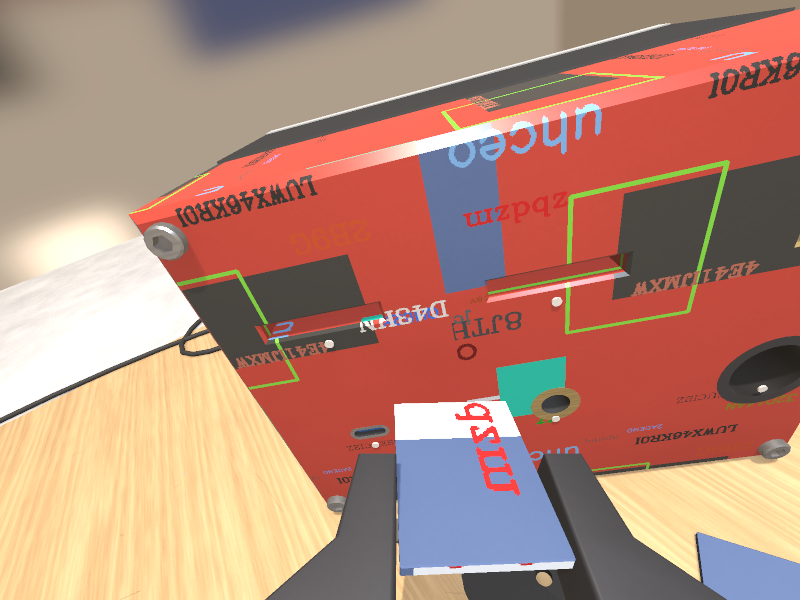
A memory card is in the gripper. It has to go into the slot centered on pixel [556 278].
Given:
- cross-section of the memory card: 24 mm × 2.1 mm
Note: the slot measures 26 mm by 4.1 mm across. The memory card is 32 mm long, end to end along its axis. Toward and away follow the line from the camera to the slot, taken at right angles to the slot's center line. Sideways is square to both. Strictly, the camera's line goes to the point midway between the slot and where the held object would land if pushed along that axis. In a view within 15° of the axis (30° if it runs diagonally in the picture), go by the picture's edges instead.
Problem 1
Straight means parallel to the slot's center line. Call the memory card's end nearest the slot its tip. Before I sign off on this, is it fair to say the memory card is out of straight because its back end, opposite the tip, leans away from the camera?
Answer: No
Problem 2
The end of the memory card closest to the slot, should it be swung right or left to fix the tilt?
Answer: It should be swung right.
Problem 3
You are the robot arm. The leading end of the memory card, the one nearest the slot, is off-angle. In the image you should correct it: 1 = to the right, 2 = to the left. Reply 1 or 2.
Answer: 1
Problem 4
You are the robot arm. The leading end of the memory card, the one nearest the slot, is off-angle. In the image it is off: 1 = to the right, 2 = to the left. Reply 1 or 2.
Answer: 2
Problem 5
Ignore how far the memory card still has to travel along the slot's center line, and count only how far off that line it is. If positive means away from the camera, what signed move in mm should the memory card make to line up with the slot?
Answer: -17.9 mm
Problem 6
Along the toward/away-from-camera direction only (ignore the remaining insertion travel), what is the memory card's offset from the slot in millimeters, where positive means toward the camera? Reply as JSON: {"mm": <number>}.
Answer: {"mm": -17.9}
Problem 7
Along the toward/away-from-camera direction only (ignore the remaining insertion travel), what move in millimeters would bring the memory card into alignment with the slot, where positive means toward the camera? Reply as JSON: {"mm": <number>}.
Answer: {"mm": 17.9}
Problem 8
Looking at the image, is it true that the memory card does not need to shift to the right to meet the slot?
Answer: No
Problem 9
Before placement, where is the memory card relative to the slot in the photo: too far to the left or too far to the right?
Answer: It's too far to the left.
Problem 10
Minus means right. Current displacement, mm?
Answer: 28.4 mm
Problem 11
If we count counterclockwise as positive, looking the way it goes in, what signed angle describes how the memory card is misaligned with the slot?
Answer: -13.4°
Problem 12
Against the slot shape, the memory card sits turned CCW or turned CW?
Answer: CW
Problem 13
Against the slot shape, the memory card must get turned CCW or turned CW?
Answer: CCW
